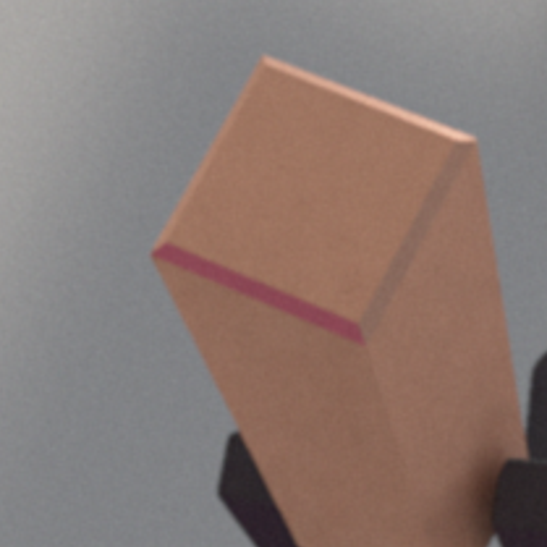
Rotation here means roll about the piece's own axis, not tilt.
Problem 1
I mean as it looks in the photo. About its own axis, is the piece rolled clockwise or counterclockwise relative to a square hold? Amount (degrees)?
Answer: clockwise, 17°
